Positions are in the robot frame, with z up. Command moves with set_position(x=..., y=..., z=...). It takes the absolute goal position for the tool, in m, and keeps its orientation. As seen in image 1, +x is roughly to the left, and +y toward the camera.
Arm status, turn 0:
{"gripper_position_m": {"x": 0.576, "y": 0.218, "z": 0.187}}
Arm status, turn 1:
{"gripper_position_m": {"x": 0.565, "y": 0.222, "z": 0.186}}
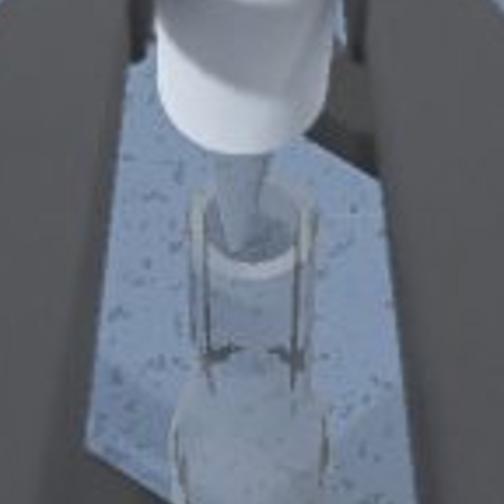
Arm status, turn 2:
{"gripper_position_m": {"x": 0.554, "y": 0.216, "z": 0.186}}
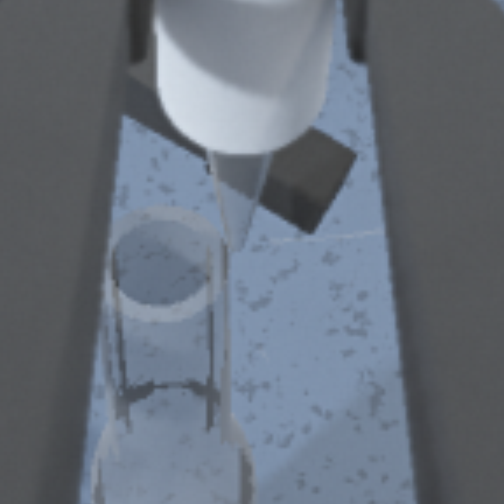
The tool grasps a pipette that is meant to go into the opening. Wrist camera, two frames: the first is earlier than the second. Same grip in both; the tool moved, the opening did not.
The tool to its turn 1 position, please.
set_position(x=0.565, y=0.222, z=0.186)
